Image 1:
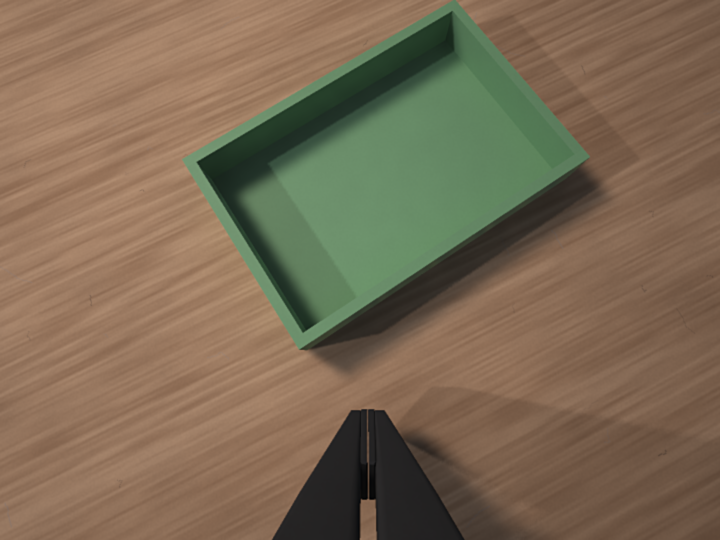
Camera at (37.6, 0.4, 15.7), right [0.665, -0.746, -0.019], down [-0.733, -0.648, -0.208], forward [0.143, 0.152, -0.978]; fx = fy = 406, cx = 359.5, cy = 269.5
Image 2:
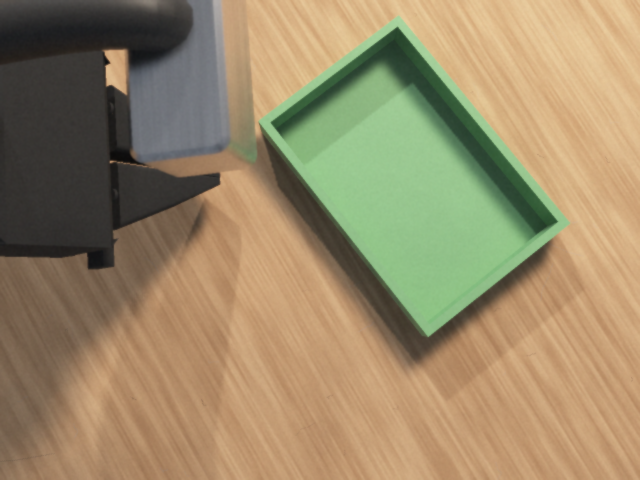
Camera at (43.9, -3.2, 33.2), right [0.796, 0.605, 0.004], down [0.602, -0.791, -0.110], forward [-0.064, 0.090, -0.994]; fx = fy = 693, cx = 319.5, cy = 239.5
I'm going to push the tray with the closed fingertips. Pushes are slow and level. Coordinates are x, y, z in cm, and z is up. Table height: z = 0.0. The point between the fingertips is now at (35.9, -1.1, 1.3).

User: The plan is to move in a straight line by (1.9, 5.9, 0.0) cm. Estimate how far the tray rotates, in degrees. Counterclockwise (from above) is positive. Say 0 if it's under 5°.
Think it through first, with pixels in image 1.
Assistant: The push goes from (367, 426) to (281, 271).
In image 1, it goes mostly up.
The center of mass is at (382, 173). Projected to the push's height, it's at (383, 165).
The push's line passes left of the center of mass.
Pushing up, left of the center of mass, turns it clockwise.
Answer: -19

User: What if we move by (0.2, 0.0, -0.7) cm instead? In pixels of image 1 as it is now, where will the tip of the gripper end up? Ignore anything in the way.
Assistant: (371, 418)

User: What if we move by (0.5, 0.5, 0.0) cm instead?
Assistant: (366, 403)
